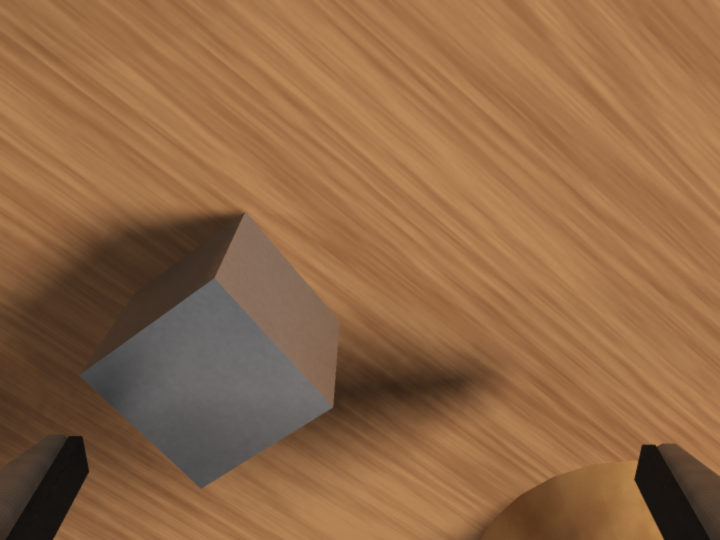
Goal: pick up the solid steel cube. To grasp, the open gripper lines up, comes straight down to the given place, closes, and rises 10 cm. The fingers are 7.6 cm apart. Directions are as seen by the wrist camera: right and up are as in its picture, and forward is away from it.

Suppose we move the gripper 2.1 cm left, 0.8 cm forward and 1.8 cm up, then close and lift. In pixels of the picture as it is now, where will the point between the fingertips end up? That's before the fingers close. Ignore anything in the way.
(218, 324)

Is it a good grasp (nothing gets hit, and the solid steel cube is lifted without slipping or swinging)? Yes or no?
Yes
